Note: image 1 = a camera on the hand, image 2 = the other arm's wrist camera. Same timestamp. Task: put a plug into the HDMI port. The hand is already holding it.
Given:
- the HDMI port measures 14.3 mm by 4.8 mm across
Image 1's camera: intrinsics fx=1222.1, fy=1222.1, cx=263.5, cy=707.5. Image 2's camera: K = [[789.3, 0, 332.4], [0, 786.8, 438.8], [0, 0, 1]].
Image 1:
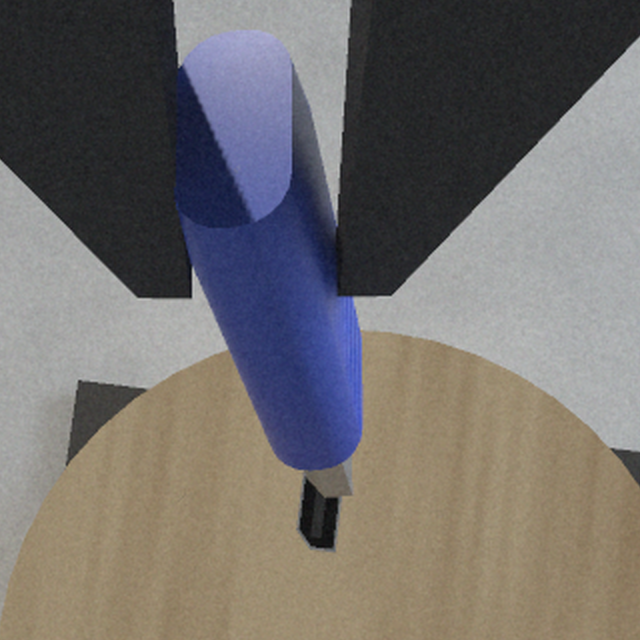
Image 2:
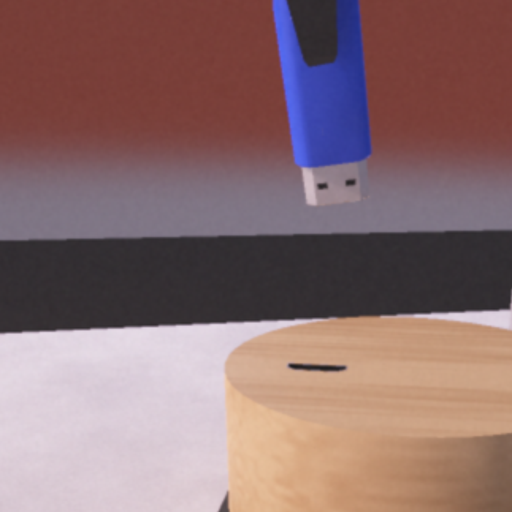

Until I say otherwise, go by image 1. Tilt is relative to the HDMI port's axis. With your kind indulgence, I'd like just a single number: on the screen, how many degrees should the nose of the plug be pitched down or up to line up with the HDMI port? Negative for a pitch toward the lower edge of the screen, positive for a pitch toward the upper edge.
+8.0°
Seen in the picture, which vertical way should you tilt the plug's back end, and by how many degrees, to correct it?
Down, 8.0°
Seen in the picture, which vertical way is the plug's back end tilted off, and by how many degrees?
Up, 8.0°
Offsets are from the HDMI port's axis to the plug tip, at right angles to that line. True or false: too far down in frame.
True
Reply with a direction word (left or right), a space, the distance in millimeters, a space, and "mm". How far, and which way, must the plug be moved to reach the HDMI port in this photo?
right 2 mm
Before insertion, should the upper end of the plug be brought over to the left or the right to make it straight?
right
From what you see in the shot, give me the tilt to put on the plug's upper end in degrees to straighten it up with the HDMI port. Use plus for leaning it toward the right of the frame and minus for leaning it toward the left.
12.3°
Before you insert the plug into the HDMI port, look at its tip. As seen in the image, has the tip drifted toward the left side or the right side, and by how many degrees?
The right side, 12.3 degrees
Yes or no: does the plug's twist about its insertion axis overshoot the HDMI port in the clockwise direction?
No
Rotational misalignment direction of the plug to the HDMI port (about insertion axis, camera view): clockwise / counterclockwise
counterclockwise
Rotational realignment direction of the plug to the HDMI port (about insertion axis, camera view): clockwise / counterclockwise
clockwise
